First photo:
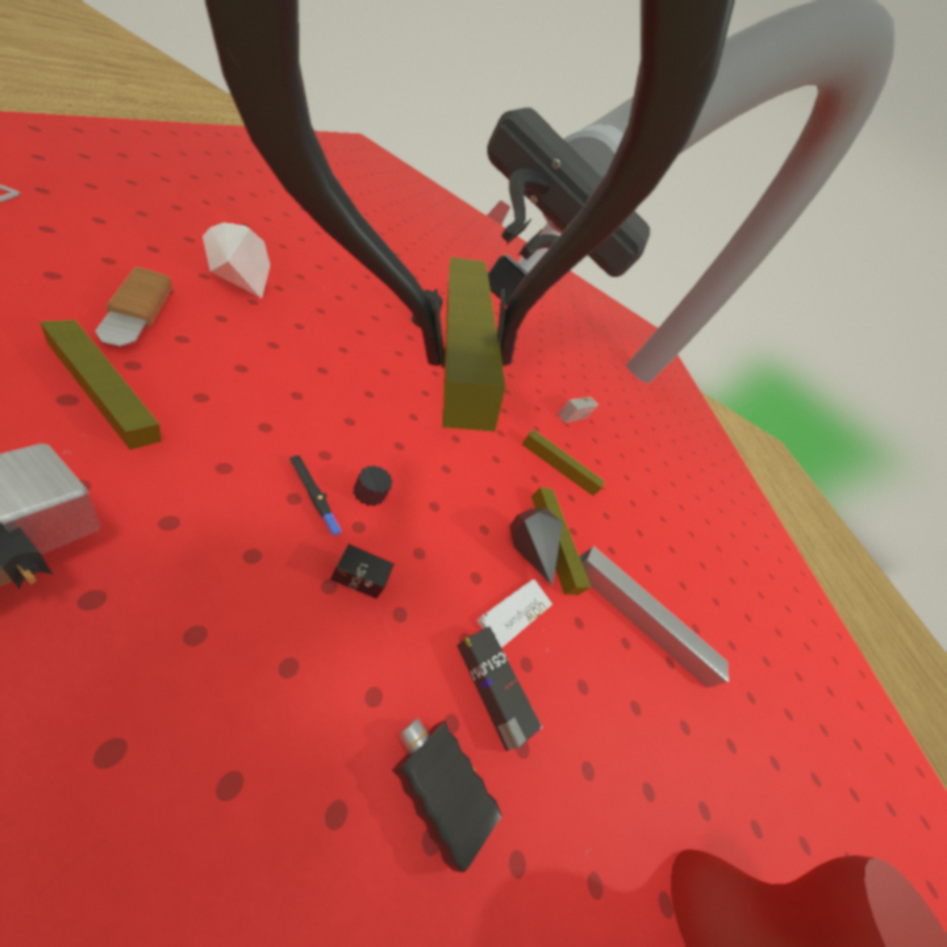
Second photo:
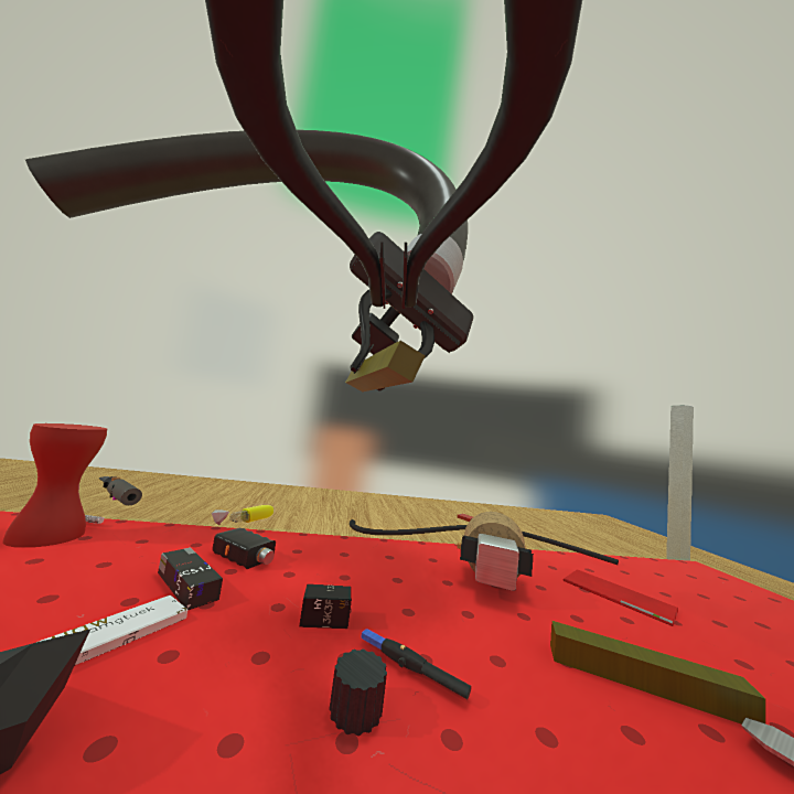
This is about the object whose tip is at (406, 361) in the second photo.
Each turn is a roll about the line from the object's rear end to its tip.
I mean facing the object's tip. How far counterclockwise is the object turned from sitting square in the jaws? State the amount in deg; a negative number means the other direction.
7
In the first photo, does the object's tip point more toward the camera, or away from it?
Away
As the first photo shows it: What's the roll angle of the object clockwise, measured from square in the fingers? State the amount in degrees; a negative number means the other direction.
7
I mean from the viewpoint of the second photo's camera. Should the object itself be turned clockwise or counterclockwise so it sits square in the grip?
Clockwise
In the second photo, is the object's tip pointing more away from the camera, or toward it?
Toward
